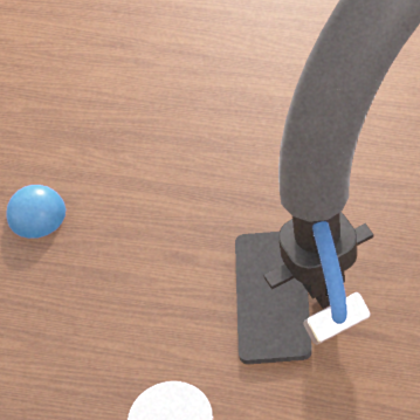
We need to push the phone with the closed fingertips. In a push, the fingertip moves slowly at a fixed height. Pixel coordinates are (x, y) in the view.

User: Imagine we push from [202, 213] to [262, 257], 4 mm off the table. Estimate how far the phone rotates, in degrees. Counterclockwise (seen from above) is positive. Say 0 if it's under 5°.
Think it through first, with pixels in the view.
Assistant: In the view, it goes mostly right.
The center of mass is at [272, 295].
The push's line passes above the center of mass.
Pushing right, above the center of mass, turns it clockwise.
Answer: -12
